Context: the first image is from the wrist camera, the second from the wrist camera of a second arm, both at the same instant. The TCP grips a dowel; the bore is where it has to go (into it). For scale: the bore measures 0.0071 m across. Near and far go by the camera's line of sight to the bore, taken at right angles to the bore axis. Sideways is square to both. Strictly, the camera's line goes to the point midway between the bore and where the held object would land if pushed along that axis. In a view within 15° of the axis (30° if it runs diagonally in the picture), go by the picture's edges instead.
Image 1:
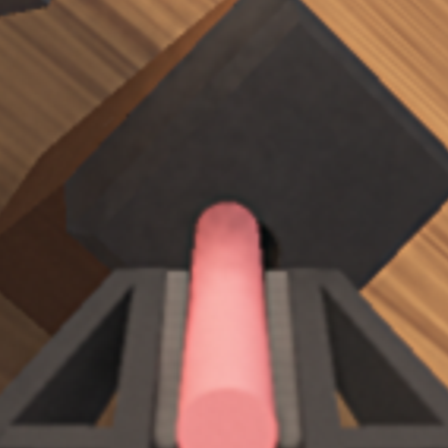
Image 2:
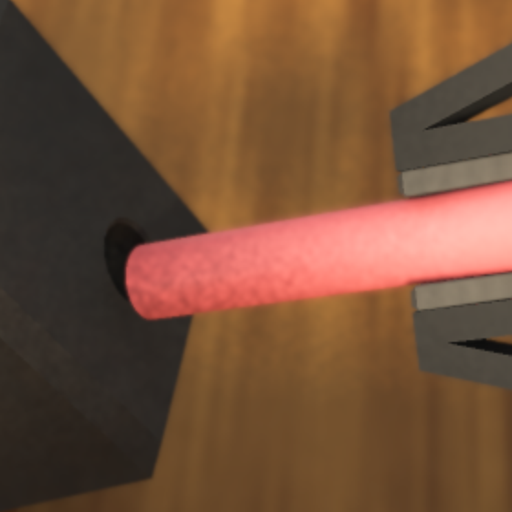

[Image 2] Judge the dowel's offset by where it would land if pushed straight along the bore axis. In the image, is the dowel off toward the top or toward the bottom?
Bottom

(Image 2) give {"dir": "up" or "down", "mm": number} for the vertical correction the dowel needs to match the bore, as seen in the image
{"dir": "up", "mm": 1.9}

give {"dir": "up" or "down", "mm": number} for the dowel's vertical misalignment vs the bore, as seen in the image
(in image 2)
{"dir": "down", "mm": 1.9}

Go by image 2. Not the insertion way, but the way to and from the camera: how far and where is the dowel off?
3.6 mm too close to the camera

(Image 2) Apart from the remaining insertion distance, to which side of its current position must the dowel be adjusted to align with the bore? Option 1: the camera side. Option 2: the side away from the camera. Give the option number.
2

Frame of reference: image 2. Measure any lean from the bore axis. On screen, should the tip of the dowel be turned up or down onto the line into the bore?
down
